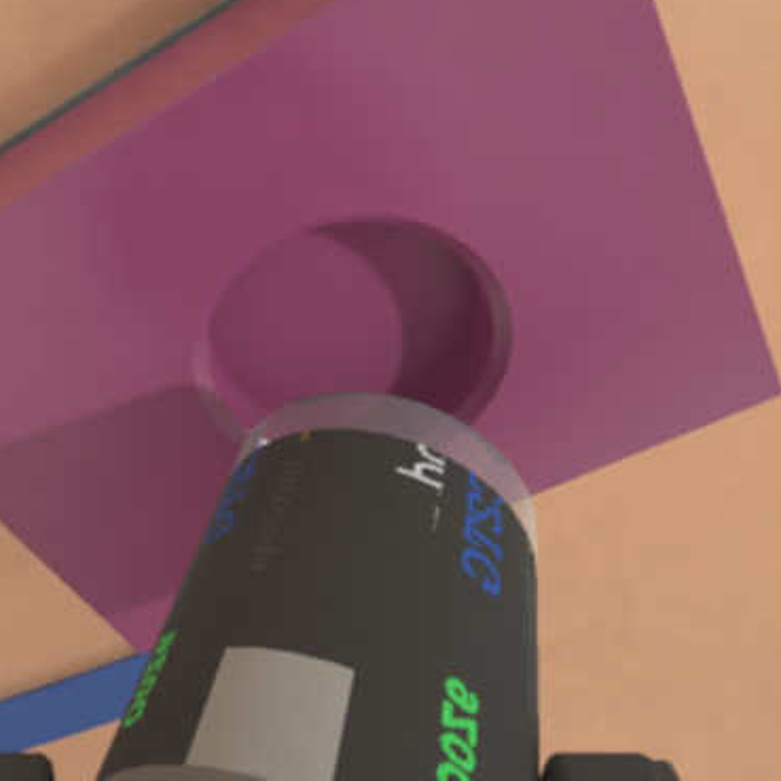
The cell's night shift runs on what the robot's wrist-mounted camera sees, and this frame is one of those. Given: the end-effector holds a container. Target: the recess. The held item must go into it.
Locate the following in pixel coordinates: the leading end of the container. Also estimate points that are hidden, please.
(378, 499)

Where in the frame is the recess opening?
(351, 358)

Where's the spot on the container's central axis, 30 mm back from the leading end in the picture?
(333, 715)

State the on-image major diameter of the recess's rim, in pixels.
293 px

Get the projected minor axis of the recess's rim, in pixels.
235 px

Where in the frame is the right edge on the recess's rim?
(497, 324)

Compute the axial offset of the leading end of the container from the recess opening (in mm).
14.9 mm

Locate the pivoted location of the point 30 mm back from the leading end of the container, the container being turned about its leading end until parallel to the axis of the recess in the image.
(434, 727)

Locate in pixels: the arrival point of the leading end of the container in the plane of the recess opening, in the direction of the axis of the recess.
(360, 424)

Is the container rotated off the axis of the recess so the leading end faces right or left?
Right

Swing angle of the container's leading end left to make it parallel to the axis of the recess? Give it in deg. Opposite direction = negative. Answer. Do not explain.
19

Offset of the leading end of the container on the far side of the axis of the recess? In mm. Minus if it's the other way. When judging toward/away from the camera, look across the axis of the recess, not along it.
12.3

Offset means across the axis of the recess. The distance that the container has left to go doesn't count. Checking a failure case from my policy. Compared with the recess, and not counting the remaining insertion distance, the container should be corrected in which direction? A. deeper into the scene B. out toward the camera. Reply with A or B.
B
